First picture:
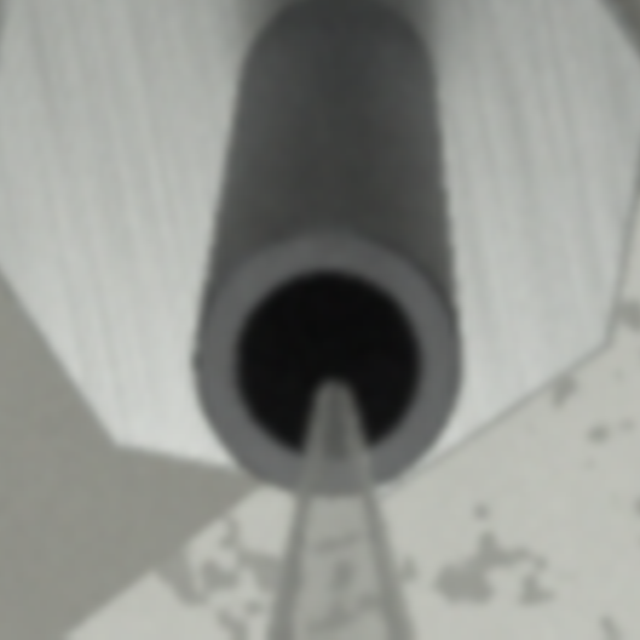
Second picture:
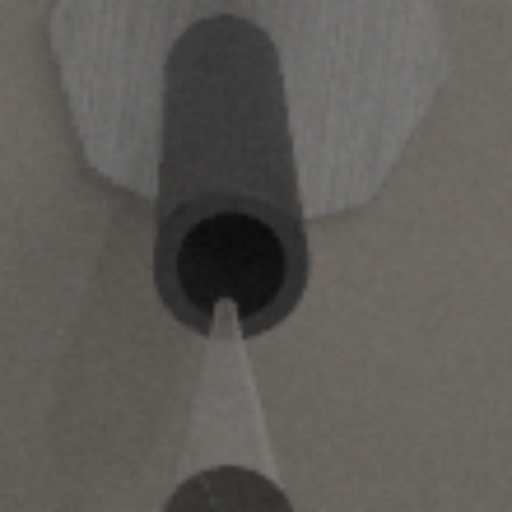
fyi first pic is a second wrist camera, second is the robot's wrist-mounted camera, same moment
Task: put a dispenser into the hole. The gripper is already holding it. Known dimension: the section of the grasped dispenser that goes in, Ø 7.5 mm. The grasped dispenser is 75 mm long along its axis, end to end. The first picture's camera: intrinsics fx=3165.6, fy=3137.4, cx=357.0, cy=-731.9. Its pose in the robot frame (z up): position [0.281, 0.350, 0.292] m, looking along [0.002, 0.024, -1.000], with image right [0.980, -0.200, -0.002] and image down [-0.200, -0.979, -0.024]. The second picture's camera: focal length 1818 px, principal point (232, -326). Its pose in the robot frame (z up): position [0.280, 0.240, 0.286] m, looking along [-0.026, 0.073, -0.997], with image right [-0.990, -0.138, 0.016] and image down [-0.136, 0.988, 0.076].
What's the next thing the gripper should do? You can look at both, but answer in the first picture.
Shift the dispenser 0.6 mm to the far side. Then push it straight in.
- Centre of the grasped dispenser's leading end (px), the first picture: (334, 400)
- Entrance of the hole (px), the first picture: (327, 364)
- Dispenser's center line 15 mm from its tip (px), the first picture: (337, 533)
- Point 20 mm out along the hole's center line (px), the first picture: (322, 516)
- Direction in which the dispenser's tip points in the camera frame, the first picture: [-0.02, -0.01, 1.00]
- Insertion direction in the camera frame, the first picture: [0.00, 0.02, 1.00]
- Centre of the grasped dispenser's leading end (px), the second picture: (225, 307)
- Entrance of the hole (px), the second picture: (231, 265)
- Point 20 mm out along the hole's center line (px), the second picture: (235, 374)
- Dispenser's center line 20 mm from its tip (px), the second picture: (226, 417)
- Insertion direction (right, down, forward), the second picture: [-0.02, -0.08, 1.00]
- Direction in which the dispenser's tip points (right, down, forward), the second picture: [-0.01, -0.04, 1.00]
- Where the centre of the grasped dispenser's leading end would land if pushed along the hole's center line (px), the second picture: (224, 271)
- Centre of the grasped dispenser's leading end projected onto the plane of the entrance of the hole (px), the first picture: (335, 351)
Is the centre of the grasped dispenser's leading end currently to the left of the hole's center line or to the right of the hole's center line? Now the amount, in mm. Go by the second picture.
0.6 mm left
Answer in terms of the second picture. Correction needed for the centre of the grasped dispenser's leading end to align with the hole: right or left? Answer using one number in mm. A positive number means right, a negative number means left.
0.6
